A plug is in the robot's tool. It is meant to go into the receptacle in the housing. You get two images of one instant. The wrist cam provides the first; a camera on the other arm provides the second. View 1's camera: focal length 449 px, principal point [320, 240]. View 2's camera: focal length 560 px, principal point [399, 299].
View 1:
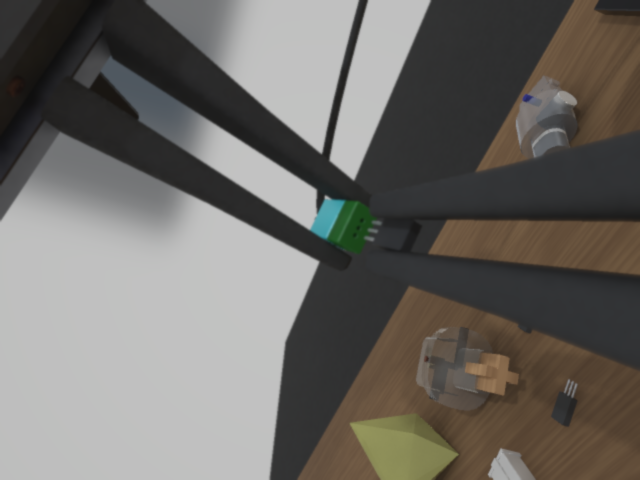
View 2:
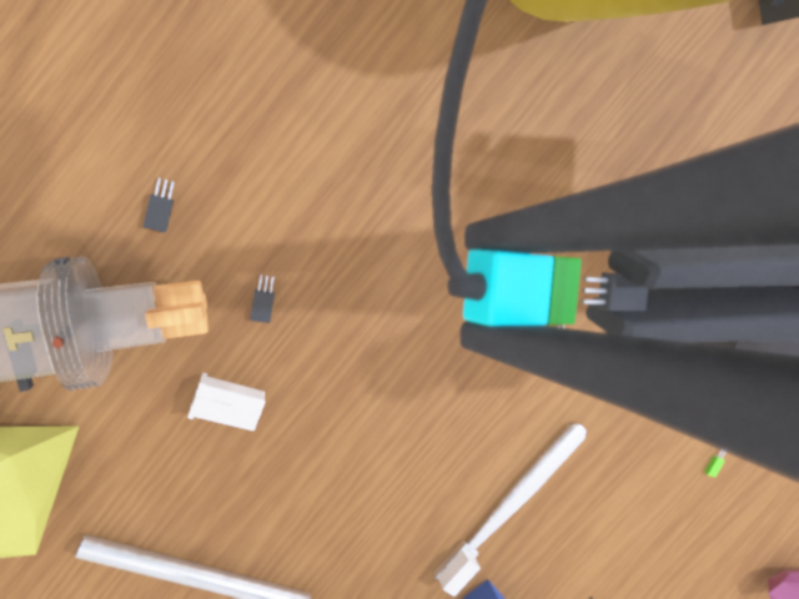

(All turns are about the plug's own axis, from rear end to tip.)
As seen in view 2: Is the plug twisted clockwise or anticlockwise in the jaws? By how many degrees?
23.3° anticlockwise
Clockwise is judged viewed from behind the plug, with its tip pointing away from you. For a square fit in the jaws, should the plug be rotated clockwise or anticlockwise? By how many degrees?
23.3° anticlockwise
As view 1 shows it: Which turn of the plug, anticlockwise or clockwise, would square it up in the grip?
Anticlockwise
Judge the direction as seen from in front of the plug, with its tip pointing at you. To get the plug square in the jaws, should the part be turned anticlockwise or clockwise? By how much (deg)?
23.3° clockwise
